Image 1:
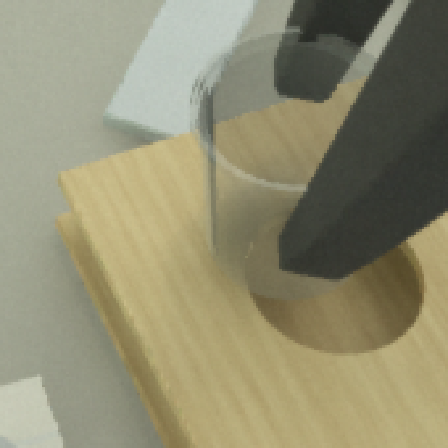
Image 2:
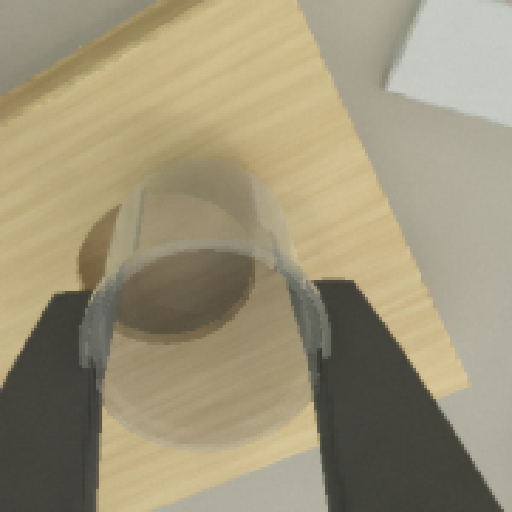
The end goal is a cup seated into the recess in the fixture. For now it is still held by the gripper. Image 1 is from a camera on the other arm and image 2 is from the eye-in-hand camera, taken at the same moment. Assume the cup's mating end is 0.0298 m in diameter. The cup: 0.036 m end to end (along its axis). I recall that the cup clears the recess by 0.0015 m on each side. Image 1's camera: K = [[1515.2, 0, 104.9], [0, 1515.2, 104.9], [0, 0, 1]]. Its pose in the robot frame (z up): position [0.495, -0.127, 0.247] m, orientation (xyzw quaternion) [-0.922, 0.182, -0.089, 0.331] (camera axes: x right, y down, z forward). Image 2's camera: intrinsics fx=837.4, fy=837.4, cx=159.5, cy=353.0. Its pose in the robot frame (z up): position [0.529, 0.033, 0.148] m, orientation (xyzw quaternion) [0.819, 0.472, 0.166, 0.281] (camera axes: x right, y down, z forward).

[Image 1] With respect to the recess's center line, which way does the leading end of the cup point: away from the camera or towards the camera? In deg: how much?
away, 3 degrees

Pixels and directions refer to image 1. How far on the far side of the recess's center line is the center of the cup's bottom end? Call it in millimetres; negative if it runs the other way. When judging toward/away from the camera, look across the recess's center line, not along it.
4

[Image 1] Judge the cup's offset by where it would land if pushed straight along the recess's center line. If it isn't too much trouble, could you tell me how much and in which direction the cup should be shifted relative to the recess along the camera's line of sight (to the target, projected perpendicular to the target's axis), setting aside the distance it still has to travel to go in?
4 mm toward the camera

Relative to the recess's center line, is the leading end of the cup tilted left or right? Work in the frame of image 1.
right

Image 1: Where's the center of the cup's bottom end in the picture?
(287, 229)

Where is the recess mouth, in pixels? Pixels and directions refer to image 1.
(335, 276)

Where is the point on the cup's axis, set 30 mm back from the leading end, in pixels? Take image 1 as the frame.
(293, 128)

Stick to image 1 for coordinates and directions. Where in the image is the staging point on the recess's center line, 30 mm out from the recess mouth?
(363, 176)

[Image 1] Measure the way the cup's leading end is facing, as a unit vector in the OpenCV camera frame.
[0.06, 0.63, 0.78]

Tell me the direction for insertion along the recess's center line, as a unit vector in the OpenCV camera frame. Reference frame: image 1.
[-0.04, 0.64, 0.77]

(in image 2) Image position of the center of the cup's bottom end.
(200, 240)

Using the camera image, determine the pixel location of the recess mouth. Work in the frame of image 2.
(166, 273)

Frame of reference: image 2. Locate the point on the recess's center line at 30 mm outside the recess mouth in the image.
(168, 378)

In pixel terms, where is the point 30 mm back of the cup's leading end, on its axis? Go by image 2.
(203, 330)

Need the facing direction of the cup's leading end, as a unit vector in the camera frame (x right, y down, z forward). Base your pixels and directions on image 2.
[0.02, -0.54, 0.84]

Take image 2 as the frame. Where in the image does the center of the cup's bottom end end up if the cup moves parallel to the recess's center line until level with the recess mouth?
(198, 227)

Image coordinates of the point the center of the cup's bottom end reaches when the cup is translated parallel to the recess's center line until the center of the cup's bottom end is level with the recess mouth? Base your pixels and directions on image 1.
(283, 244)

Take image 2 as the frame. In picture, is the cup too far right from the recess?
Yes

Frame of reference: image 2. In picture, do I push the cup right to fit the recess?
No
